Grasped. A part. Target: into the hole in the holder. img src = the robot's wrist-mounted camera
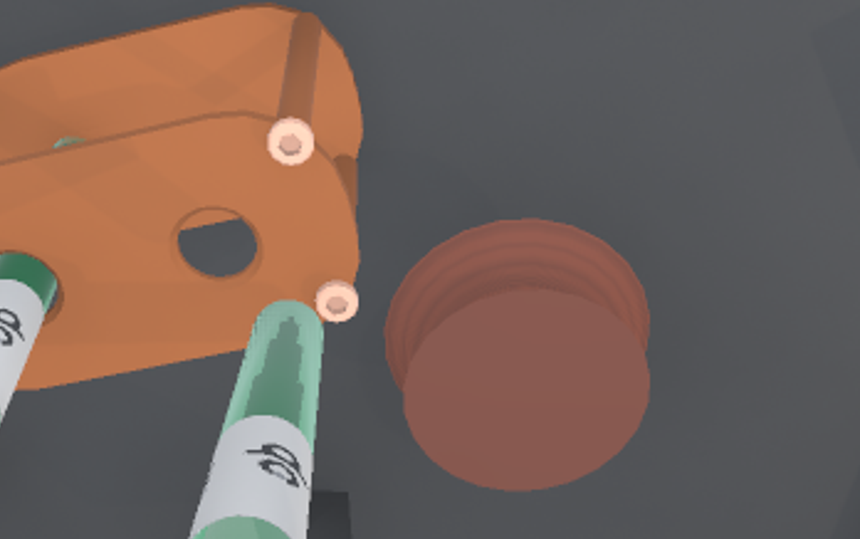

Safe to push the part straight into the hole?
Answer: No. Tilt the part's rear end 2 deg to the right and 17 deg away from the viewer, pivoting on its leading end. Move the part 12 mm to the left and 5 mm toward the viewer. Then guide it straight in.
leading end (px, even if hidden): [288, 332]
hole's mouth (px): [216, 249]
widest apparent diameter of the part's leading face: 63 px
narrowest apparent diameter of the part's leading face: 61 px
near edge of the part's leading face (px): [294, 302]
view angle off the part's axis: 15 deg
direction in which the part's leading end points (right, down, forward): [0.00, -0.32, 0.95]
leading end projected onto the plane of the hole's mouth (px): [292, 290]
